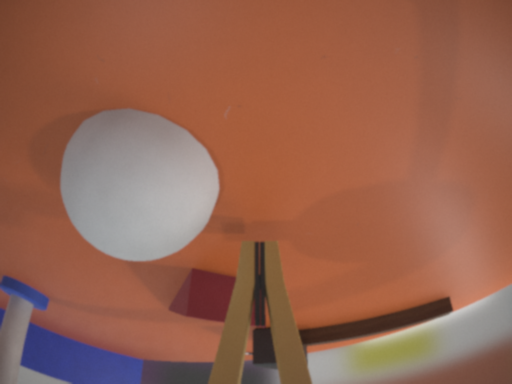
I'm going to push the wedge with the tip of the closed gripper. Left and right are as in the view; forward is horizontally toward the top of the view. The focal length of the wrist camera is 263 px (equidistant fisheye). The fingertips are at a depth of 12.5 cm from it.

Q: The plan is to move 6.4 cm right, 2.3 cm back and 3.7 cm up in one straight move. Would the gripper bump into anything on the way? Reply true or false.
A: false

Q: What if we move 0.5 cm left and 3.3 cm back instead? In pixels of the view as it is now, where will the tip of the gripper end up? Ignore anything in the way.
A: (251, 275)

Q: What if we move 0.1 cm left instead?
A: (257, 248)
